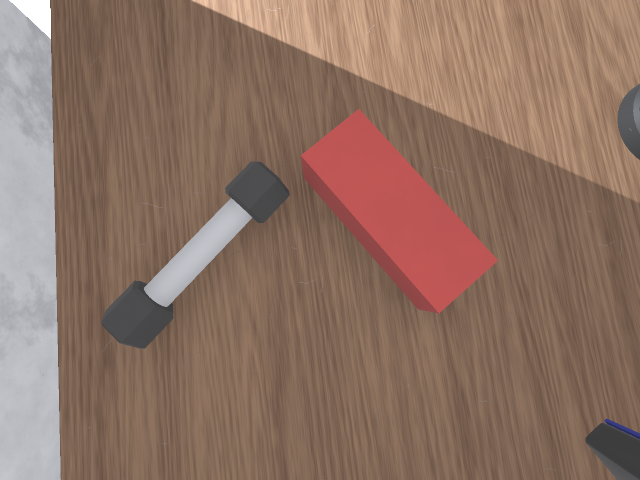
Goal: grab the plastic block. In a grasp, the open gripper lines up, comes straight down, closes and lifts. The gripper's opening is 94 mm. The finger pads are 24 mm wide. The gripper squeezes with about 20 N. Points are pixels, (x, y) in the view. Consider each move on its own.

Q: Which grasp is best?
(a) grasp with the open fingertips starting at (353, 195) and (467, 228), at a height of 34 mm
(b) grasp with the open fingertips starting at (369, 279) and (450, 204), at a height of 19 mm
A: (b)

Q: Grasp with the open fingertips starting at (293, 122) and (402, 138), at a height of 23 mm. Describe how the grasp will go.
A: It slips out as the fingers close.

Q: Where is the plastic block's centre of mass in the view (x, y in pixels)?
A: (390, 214)
